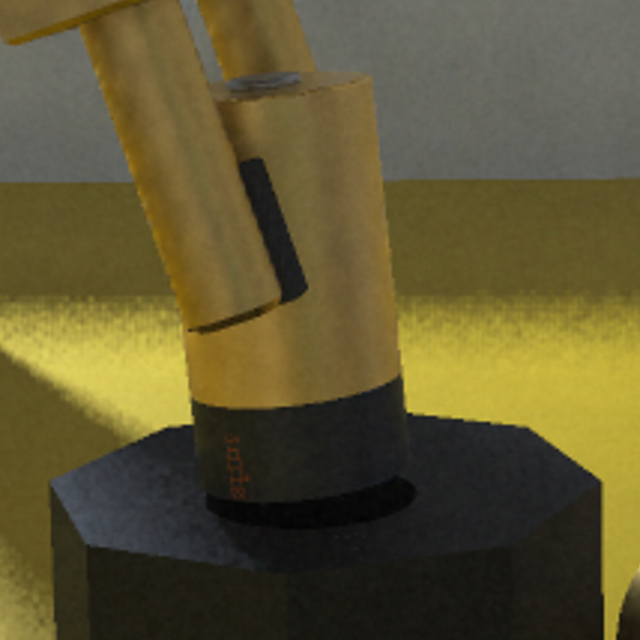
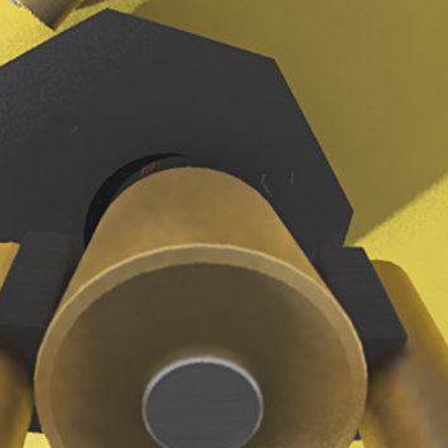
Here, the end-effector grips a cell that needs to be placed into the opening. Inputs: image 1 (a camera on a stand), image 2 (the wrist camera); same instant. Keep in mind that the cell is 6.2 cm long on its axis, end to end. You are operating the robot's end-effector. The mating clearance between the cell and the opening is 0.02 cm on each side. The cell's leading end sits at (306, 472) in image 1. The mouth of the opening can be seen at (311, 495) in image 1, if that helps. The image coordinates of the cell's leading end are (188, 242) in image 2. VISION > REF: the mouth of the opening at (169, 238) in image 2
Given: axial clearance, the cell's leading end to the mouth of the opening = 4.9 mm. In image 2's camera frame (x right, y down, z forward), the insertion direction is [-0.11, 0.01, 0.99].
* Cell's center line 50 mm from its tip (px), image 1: (271, 156)
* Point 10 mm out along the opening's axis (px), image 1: (309, 433)
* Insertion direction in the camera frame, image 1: [0.01, 0.99, 0.13]
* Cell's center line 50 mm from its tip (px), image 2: (198, 357)
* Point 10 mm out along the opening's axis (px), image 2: (168, 248)
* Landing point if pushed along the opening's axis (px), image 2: (188, 237)
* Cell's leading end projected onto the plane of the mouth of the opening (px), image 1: (306, 502)

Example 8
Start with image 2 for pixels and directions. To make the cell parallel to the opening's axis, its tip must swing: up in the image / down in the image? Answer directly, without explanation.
Down

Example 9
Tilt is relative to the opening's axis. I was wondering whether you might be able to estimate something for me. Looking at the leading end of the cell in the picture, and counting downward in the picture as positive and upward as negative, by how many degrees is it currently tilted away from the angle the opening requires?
-5°

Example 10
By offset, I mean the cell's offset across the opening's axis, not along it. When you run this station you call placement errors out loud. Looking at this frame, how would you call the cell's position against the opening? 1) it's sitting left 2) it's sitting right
2

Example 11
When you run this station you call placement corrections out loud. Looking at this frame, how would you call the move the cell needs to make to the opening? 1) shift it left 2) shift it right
1

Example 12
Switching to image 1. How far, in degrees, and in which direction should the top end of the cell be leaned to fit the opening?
5° to the right

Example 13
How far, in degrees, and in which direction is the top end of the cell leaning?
5° to the left

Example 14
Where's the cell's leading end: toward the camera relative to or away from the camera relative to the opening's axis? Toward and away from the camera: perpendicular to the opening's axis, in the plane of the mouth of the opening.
Toward

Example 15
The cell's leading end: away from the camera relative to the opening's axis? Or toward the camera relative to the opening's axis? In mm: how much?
Toward, 3.7 mm
